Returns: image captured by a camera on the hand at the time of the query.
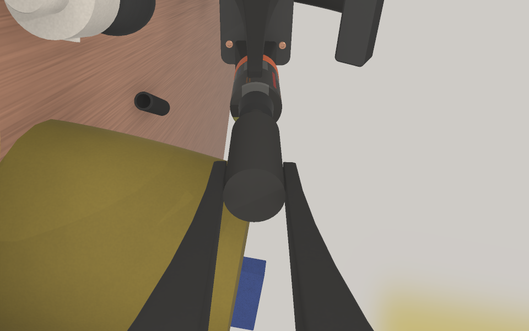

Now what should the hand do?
It's lined up and straight, so slide it straight on.
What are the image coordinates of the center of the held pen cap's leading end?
(255, 133)
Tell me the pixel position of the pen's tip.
(255, 125)
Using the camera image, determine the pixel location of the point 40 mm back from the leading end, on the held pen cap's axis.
(254, 189)
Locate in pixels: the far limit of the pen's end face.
(255, 130)
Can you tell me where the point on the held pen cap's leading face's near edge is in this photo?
(255, 111)
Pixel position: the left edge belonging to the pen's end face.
(249, 125)
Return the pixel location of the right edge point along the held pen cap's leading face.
(279, 134)
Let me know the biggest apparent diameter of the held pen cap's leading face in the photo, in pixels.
48 px
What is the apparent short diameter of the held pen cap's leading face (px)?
44 px
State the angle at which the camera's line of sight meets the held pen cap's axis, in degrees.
23°
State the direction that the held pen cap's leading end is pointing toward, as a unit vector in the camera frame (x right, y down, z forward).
[-0.01, -0.46, 0.89]
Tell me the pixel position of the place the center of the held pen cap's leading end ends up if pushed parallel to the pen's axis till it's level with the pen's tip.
(255, 125)
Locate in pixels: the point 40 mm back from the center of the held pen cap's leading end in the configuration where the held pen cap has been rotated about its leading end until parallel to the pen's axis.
(254, 189)
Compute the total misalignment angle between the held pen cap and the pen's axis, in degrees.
0°
